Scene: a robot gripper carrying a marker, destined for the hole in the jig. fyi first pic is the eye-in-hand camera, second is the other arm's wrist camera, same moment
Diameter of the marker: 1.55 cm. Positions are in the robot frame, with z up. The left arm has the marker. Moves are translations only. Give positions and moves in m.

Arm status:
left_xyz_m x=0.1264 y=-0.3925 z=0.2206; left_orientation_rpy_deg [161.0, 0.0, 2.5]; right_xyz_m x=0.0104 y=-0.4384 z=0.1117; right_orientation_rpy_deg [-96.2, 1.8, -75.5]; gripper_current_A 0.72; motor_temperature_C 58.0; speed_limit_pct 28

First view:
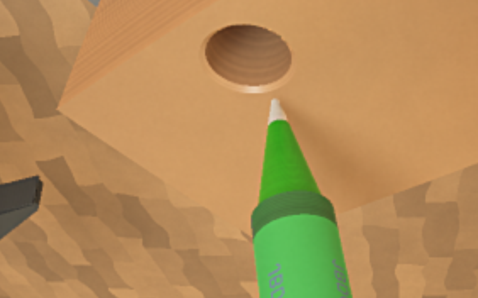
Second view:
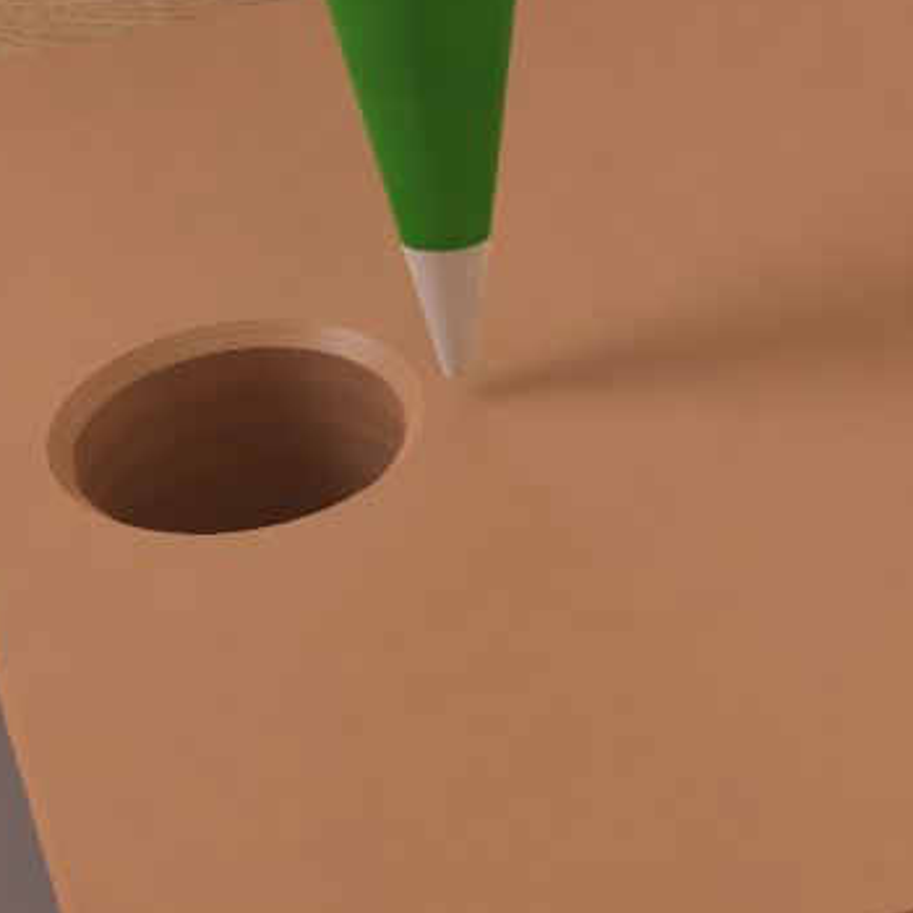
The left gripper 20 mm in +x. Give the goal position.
x=0.1464 y=-0.3925 z=0.2206
